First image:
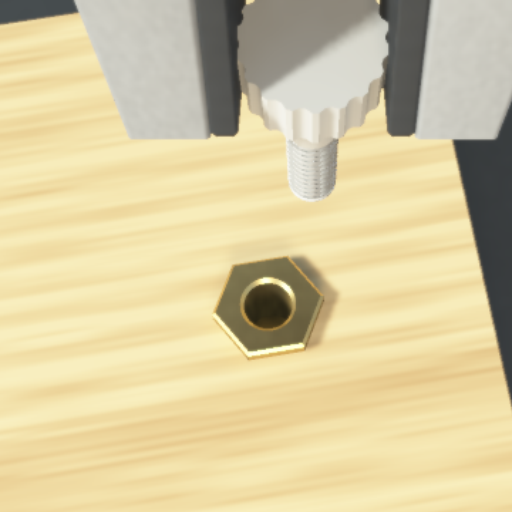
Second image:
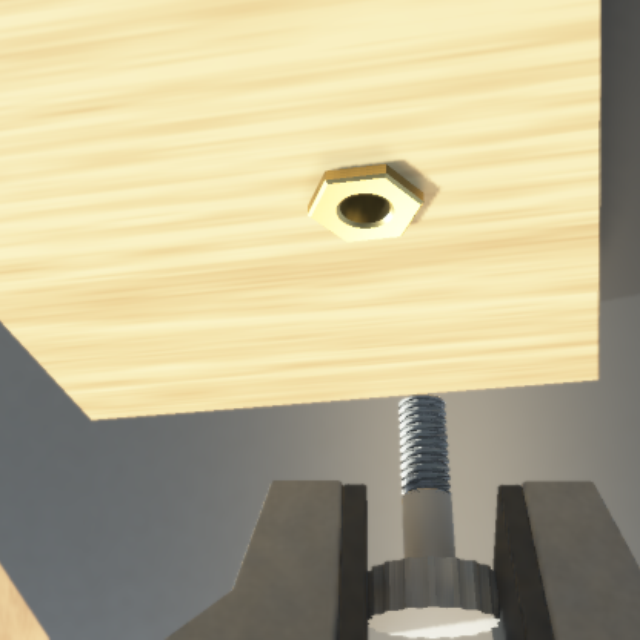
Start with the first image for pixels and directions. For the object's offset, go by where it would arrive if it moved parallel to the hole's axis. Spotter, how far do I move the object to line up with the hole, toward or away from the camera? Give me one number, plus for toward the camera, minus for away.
+1.4 mm

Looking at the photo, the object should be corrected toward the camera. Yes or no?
Yes

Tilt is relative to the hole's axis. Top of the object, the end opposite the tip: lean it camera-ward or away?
Away

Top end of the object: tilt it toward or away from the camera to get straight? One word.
away

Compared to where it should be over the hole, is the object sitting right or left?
right

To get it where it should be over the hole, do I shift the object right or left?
left
